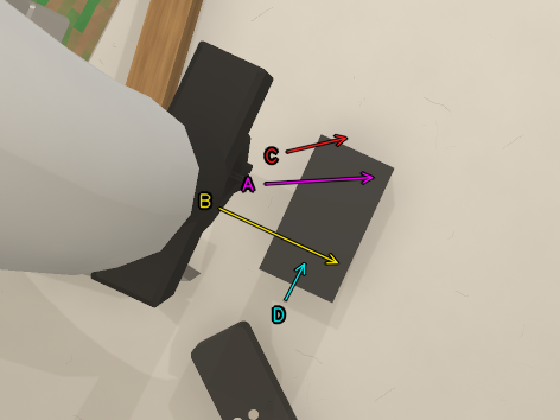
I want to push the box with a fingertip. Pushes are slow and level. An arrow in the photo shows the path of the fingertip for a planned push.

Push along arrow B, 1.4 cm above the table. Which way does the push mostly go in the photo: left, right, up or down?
right

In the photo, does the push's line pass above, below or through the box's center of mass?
Below it

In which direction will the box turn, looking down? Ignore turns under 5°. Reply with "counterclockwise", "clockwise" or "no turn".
counterclockwise
